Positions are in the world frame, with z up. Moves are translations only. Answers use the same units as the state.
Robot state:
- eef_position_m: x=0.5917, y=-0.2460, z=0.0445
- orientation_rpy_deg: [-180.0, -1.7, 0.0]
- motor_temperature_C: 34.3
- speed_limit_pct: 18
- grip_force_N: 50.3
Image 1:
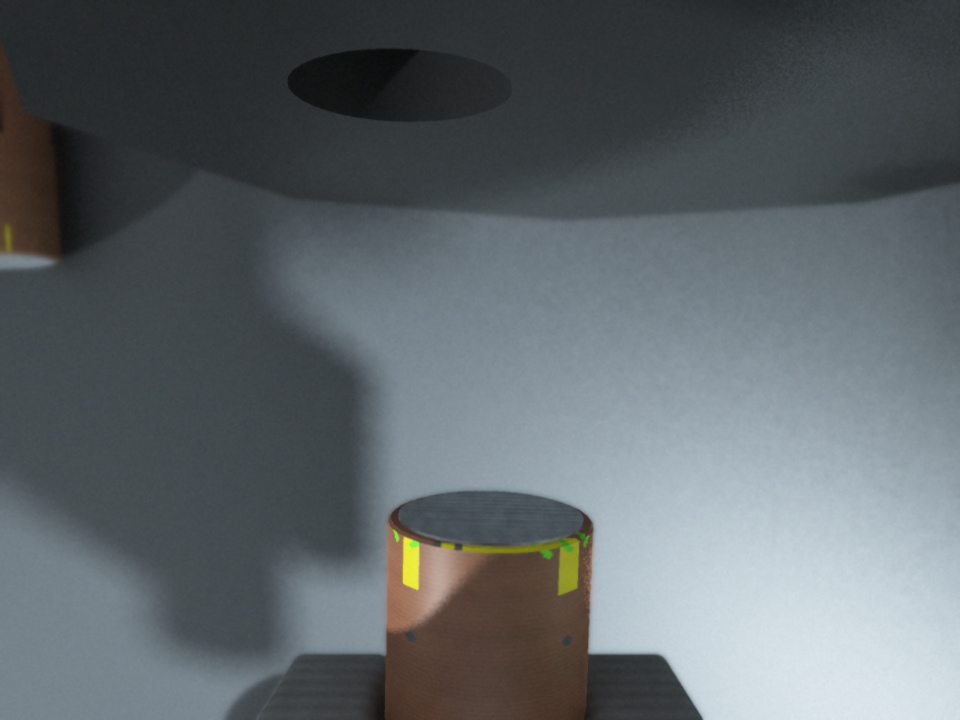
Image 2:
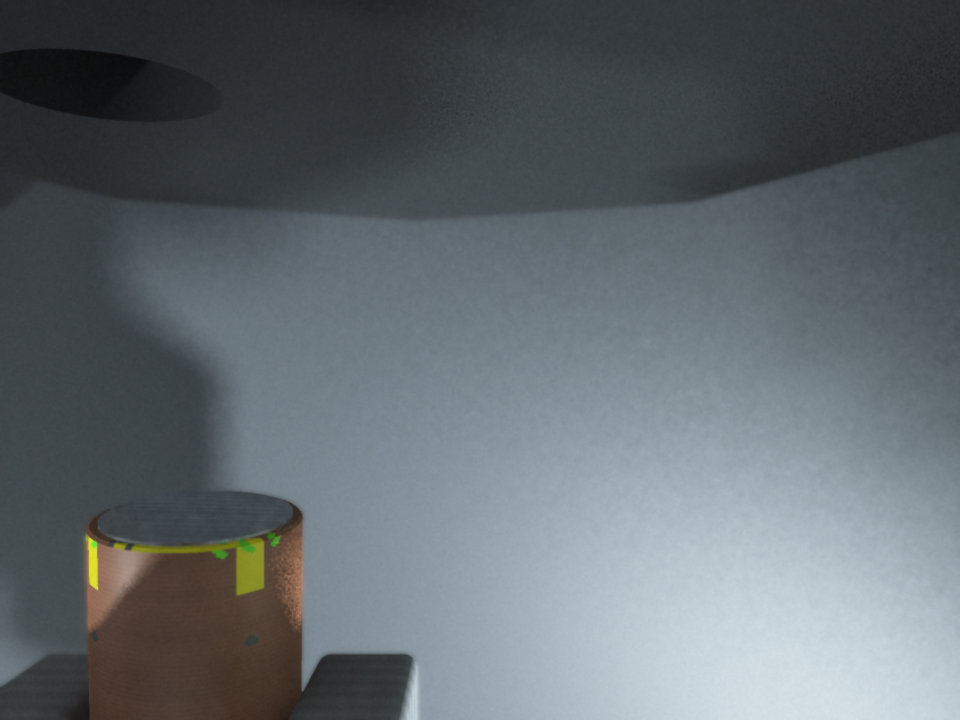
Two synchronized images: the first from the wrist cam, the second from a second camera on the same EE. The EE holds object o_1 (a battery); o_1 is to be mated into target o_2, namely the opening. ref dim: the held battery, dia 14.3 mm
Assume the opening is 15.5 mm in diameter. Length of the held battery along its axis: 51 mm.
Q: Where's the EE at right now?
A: x=0.5917, y=-0.2460, z=0.0445
